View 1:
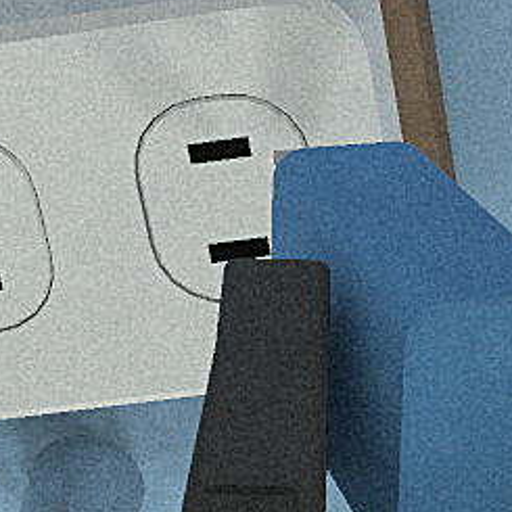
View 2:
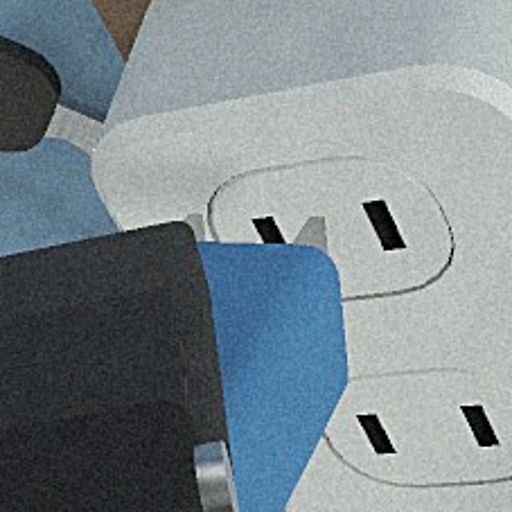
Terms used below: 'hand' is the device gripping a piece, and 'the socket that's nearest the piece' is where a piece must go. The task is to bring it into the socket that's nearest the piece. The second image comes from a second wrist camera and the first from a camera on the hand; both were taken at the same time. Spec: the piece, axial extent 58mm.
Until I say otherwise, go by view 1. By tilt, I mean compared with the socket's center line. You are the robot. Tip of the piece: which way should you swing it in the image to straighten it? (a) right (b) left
a
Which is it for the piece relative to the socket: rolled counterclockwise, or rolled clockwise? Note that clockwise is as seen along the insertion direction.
Clockwise
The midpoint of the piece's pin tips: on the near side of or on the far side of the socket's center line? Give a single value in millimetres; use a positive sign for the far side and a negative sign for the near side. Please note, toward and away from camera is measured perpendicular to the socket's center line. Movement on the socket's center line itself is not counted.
-6.0
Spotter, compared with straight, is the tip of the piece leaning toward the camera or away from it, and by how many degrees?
Away from the camera, 8°
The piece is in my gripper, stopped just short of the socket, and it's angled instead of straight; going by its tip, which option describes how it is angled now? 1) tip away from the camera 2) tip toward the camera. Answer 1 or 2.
1
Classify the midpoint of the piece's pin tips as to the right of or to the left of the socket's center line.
Right
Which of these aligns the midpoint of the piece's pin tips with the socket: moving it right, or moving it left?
Left
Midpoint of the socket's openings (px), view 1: (229, 200)
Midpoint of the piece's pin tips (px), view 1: (299, 208)
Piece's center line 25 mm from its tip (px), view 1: (369, 295)
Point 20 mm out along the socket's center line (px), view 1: (204, 270)
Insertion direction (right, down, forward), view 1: [0.06, -0.31, 0.95]
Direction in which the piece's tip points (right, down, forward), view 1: [-0.31, -0.27, 0.91]
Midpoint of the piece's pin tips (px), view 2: (259, 242)
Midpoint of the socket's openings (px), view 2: (328, 233)
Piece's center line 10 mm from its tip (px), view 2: (230, 283)
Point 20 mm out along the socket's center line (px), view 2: (295, 373)
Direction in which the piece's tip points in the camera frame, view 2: [0.39, -0.36, 0.85]
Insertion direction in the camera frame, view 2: [0.28, -0.67, 0.69]
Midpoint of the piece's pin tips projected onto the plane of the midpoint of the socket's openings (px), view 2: (278, 171)
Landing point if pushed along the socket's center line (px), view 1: (307, 174)
